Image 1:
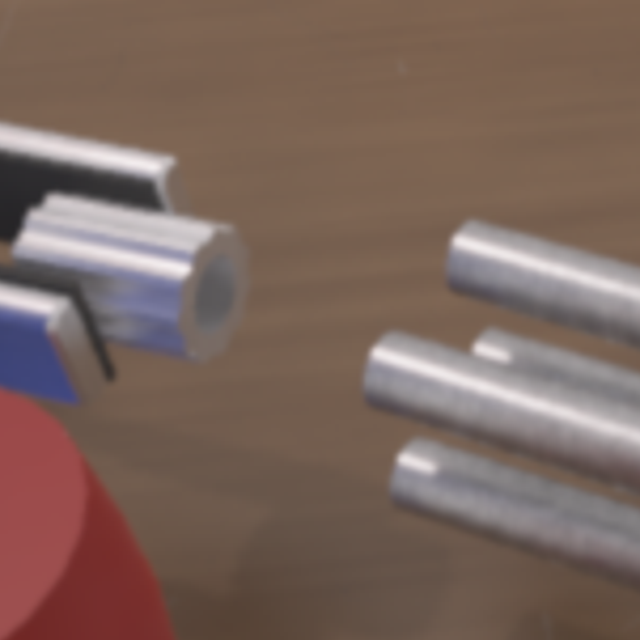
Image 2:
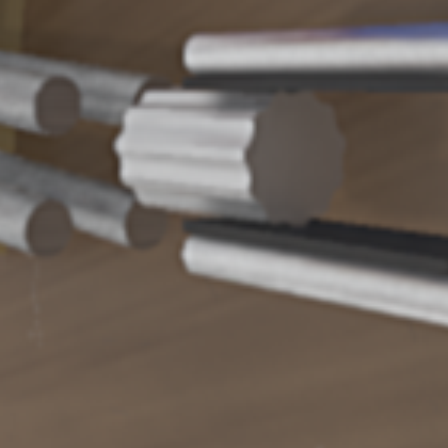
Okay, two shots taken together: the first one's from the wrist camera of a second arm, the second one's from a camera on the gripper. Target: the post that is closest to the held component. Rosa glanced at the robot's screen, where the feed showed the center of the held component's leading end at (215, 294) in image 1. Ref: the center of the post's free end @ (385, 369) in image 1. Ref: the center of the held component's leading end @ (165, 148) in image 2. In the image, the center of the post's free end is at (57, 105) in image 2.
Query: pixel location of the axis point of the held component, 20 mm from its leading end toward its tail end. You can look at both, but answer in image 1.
(57, 261)
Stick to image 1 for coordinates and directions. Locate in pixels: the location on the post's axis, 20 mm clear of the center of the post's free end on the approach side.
(226, 319)
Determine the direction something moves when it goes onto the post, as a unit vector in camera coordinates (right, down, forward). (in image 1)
[0.92, 0.27, -0.28]
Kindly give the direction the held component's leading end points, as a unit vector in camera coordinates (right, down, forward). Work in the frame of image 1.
[0.96, 0.19, -0.21]
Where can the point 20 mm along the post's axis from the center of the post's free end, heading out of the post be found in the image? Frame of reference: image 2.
(153, 125)
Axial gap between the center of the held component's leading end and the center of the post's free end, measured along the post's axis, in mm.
23.0 mm
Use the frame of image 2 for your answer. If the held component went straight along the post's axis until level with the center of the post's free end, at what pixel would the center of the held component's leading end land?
(54, 122)
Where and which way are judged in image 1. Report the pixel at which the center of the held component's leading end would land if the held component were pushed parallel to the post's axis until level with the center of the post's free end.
(396, 351)
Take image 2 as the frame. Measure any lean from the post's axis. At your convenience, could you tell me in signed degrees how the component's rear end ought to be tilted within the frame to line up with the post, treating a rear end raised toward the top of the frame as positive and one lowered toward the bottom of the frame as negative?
-6°
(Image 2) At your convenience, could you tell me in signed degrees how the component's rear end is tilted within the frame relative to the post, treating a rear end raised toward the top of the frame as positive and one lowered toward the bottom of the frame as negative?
+6°
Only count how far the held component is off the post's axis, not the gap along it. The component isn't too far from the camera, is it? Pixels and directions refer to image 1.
Yes, it is.
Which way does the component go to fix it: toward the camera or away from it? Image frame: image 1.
Toward the camera, 1.1 mm.
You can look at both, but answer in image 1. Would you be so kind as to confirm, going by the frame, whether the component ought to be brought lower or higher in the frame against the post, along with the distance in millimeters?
Lower, 2.2 mm
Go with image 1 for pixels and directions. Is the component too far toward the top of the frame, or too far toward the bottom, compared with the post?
Too far toward the top
